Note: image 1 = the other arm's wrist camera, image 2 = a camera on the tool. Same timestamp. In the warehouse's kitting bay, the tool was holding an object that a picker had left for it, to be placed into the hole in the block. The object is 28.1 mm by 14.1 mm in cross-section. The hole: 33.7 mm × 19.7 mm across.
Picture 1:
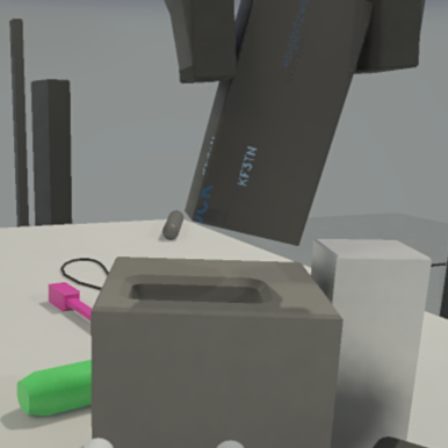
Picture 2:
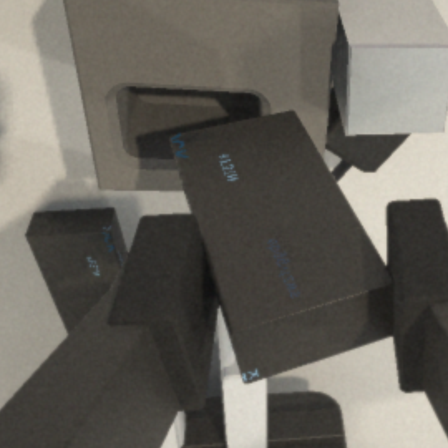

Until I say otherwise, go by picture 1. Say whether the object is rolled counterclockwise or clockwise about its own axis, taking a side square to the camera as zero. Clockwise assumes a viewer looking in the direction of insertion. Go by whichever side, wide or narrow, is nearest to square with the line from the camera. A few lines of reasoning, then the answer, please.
Across its leading end, its midline runs from (187, 215) to (291, 240)
Square to the camera, that would run from (187, 213) to (294, 243)
So it's rolled about 16° counterclockwise
Answer: counterclockwise

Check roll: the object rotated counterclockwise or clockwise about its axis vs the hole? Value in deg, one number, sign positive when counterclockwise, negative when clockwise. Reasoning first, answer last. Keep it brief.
Across its leading end, its midline runs from (187, 215) to (291, 240)
Matched to the hole, that would run from (187, 214) to (293, 242)
So it's rolled about 9° counterclockwise
Answer: 9

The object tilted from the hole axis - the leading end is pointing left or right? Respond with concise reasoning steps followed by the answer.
Leading end at (240, 228)
50 mm back along its center line: (299, 25)
If it were straight, that would be at (252, 18)
The difference has a component of 48.2 px right
At about 4.29 px/mm, that's 48.2 / 4.29 = 11.2 mm
Its back end leans asin(11.2 / 50) = 13° that way, so its leading end points left
Answer: left

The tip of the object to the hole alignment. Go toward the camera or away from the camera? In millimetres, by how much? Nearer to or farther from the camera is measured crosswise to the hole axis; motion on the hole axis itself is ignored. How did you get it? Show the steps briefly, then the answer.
Picture 1: leading end at (240, 228), hole at (195, 287)
Picture 2: leading end at (238, 149), hole at (192, 130)
Let g be the gap along the axis, d the offset away from picture 1's camera, and s the offset to the right in picture 1
s ≈ 10.7 mm
In picture 1 it looks 15.7 mm out along the axis: 0.96 g + 0.27 d - 0.01 s = 15.7
In picture 2 it looks 2.6 mm out along the axis: 0.52 g - 0.85 d - 0.06 s = 2.6
Solving: g = 15.0 mm, d = 5.3 mm
Answer: 5.3 mm toward

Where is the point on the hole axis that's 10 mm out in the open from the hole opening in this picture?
(197, 249)

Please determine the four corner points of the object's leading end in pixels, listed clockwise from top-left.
(183, 210), (283, 234), (300, 246), (192, 221)

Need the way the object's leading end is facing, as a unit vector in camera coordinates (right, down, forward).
[-0.25, 0.93, 0.25]

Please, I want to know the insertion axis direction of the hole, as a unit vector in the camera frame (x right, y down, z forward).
[-0.03, 0.97, 0.26]

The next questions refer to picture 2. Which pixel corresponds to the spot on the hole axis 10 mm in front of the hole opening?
(190, 153)

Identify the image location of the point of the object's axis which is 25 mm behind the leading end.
(267, 215)

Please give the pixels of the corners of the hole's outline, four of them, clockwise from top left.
(112, 89), (263, 97), (261, 166), (123, 162)

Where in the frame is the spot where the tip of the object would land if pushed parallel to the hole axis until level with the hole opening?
(238, 115)

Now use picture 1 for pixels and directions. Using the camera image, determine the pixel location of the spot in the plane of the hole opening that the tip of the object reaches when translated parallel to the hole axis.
(237, 284)

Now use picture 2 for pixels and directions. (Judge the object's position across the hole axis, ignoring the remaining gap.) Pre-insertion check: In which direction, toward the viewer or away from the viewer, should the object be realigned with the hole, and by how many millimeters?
Away from the viewer, 5.4 mm

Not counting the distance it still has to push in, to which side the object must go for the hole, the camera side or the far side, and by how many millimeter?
To the far side, 5.4 mm.
